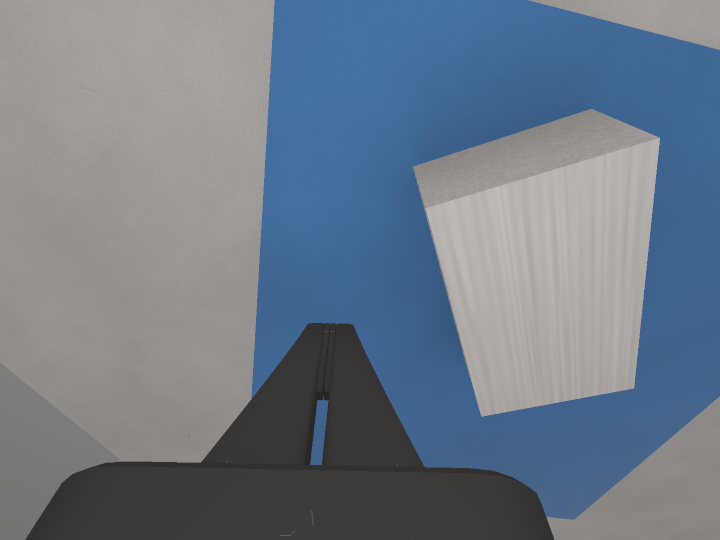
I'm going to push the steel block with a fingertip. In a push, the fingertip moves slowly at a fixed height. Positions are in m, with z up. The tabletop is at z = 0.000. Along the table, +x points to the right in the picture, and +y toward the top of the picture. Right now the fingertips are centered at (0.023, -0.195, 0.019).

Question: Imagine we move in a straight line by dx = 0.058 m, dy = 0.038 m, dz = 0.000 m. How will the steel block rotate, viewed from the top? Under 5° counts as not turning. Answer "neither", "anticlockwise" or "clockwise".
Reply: clockwise

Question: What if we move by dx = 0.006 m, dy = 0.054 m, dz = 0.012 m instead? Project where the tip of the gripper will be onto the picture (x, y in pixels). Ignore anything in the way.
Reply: (339, 198)
